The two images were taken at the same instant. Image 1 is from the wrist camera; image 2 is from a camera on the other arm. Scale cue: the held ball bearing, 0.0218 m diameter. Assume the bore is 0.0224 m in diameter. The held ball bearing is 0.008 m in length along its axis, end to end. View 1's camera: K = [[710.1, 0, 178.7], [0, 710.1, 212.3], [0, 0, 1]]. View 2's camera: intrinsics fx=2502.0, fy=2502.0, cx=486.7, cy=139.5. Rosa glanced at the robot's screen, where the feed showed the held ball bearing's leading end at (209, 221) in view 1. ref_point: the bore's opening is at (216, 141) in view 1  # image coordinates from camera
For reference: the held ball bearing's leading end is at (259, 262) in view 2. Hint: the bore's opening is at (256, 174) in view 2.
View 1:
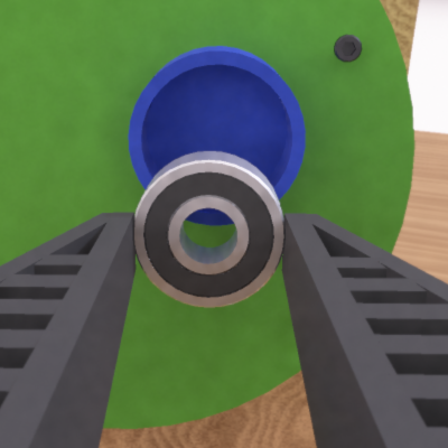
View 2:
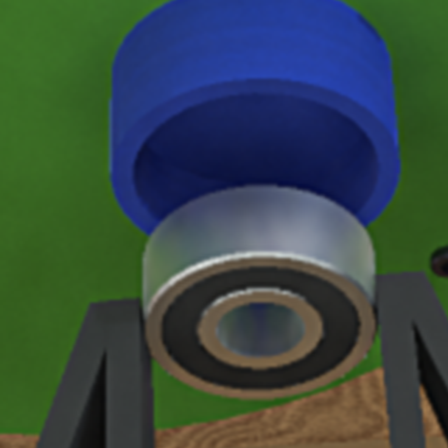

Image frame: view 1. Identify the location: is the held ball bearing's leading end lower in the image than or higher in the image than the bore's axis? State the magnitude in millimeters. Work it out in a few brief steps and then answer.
Leading end at (209, 221), bore at (216, 141)
Gap along the axis ≈ 0.6 mm
Pushed straight in, it lands at (209, 220)
Its miss has a component of 79.1 px down in the image
Scale that way ≈ 6.44 px/mm
Offset = 79.1 / 6.44 = 12.3 mm
=> 12.3 mm lower
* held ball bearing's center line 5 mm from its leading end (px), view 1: (208, 230)
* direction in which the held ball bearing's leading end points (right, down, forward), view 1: [0.06, -0.24, 0.97]
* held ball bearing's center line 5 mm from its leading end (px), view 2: (260, 303)
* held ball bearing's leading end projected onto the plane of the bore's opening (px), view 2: (258, 257)

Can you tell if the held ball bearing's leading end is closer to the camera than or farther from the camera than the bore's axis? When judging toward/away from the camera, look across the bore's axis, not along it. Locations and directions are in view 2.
farther

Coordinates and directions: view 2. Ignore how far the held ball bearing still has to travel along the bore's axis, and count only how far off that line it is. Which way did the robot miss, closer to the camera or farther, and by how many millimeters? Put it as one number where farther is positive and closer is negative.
+12.3 mm
